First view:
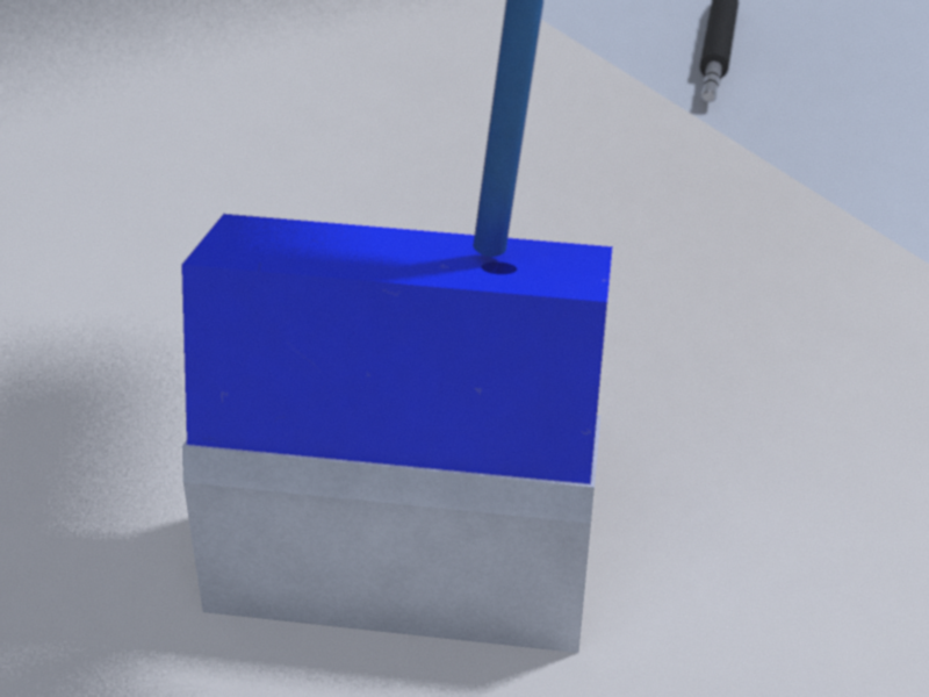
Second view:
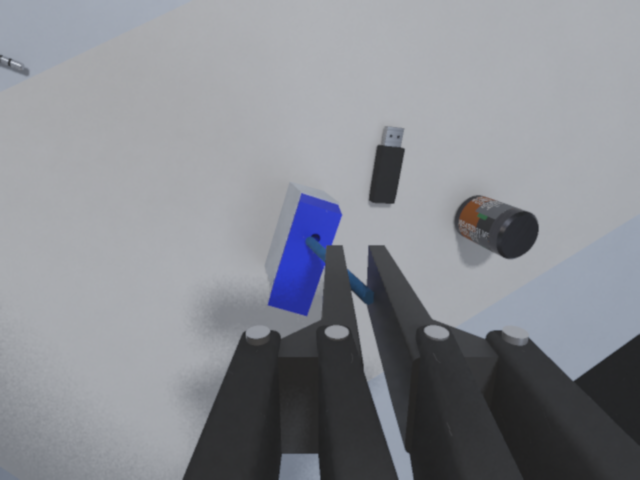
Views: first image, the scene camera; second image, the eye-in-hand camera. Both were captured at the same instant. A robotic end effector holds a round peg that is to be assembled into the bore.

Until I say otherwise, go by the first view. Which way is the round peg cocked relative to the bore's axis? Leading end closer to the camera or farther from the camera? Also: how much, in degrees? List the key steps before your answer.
If it were straight, the round peg would be seen about 70° from end-on
It's seen about 55° from end-on
Its tail end leans 70 - 55 = 15° closer to the camera, so its leading end points farther from the camera
Answer: farther, 15°

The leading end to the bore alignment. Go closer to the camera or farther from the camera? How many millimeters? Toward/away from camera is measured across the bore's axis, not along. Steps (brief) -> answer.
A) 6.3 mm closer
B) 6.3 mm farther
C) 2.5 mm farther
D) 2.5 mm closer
The first view: leading end at [489, 246], bore at [499, 268]
The second view: leading end at [309, 241], bore at [315, 238]
Let g be the gap along the axis, d the offset away from the first view's camera, and s the offset to the right in the first view
s ≈ -1.5 mm
In the first view it looks 2.9 mm out along the axis: 0.94 g + 0.35 d = 2.9
In the second view it looks -2.8 mm across the axis (right is positive): -0.96 d + 0.27 s = -2.8
Solving: g = 2.2 mm, d = 2.5 mm
Answer: D

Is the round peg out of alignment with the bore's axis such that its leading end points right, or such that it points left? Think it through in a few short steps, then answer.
Leading end at [489, 246]
30 mm back along its center line: [517, 55]
If it were straight, that would be at [501, 32]
The difference has a component of 16.3 px right
At about 7.72 px/mm, that's 16.3 / 7.72 = 2.1 mm
Its tail end leans asin(2.1 / 30) = 4° that way, so its leading end points left
Answer: left

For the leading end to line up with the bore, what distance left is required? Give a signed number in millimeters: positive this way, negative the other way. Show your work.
Leading end at [489, 246], bore at [499, 268]
Gap along the axis ≈ 2.2 mm
Pushed straight in, it lands at [488, 261]
Its miss has a component of 10.7 px left
Scale that way ≈ 7.17 px/mm
Offset = 10.7 / 7.17 = 1.5 mm
Answer: -1.5

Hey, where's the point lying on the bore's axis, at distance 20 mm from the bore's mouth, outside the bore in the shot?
[507, 128]

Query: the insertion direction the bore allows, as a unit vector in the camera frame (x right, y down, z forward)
[-0.05, 0.91, 0.41]

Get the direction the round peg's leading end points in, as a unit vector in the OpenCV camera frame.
[-0.11, 0.77, 0.63]

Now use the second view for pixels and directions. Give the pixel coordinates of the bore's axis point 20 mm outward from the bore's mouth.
[315, 250]

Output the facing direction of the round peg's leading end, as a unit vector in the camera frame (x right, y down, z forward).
[-0.30, -0.26, 0.92]

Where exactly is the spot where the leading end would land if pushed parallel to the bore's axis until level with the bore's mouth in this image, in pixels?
[309, 239]

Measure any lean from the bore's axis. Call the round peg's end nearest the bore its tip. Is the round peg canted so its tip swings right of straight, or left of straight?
Left

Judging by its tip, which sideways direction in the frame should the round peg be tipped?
Right
